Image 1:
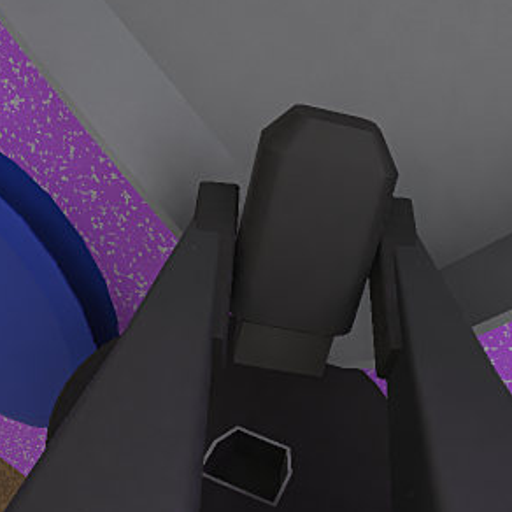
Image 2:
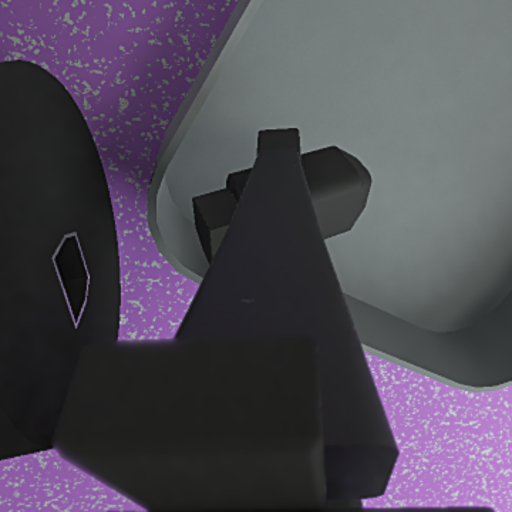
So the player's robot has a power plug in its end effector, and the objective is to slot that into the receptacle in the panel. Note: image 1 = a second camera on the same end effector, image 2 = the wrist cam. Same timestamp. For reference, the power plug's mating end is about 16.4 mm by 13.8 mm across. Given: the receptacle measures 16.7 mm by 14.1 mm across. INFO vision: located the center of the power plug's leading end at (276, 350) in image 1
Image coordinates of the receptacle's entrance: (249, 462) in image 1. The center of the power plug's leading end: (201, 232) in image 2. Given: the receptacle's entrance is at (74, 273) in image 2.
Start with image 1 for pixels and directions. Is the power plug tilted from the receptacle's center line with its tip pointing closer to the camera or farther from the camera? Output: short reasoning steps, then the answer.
If it were straight, the power plug would be seen about 44° from end-on
It's seen about 59° from end-on
Its back end leans 59 - 44 = 15° farther from the camera, so its tip points closer to the camera
Answer: closer
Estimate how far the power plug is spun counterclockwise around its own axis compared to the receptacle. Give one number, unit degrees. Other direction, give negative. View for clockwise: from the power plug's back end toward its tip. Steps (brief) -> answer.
Across its tip, its midline runs from (233, 343) to (317, 357)
Matched to the receptacle, that would run from (236, 335) to (316, 365)
So it's rolled about 22° counterclockwise
Answer: 22
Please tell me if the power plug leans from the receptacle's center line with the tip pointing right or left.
left
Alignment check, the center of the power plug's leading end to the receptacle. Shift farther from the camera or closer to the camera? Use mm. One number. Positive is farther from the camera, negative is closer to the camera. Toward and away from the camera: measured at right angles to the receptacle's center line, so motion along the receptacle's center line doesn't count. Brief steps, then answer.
Image 1: tip at (276, 350), receptacle at (249, 462)
Image 2: tip at (201, 232), receptacle at (74, 273)
Let g be the gap along the axis, d the offset away from image 1's camera, and s the offset to the right in image 1
s ≈ 0.5 mm
In image 1 it looks 21.9 mm out along the axis: 0.56 g + 0.83 d = 21.9
In image 2 it looks 29.0 mm out along the axis: 0.94 g + 0.24 d + 0.23 s = 29.0
Solving: g = 29.0 mm, d = 6.8 mm
Answer: -6.8
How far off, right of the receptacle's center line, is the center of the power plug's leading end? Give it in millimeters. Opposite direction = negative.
0.5
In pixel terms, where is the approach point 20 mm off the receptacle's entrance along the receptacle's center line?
(261, 406)
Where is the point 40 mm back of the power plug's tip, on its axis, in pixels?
(328, 150)
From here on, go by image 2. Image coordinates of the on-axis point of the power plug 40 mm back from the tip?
(340, 188)
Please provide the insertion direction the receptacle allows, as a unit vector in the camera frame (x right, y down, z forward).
[-0.98, 0.15, -0.13]
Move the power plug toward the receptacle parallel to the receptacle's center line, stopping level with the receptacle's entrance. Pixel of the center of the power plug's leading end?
(80, 252)
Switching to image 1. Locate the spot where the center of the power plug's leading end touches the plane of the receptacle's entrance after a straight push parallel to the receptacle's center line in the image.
(257, 437)
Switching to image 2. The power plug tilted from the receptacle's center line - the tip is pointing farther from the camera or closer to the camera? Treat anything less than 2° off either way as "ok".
closer
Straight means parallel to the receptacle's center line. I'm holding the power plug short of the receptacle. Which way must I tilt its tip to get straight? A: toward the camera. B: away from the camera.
B
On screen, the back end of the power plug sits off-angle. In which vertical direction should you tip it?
Down
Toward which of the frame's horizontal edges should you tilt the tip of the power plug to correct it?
Toward the top edge
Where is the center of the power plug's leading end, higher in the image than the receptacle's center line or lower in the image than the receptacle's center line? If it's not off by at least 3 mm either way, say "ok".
higher
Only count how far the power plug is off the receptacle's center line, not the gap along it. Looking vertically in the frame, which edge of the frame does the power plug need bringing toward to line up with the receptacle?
The bottom edge
